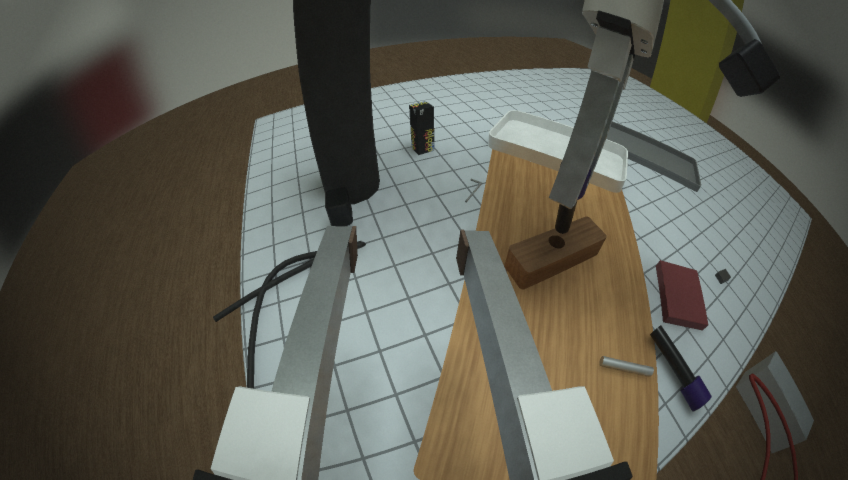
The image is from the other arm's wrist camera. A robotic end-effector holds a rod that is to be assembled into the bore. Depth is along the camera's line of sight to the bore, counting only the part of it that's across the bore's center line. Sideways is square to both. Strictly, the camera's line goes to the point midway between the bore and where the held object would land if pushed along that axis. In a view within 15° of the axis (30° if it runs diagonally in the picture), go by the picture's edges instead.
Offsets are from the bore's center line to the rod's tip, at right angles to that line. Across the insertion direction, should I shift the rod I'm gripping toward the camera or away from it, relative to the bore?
I should shift it toward the camera.
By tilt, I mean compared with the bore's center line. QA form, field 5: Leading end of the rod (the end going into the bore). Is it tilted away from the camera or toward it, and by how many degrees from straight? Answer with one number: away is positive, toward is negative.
20°
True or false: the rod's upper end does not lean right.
true
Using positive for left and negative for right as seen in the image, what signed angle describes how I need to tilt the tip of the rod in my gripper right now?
3°
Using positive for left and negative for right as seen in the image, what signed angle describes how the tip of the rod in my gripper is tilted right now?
-3°
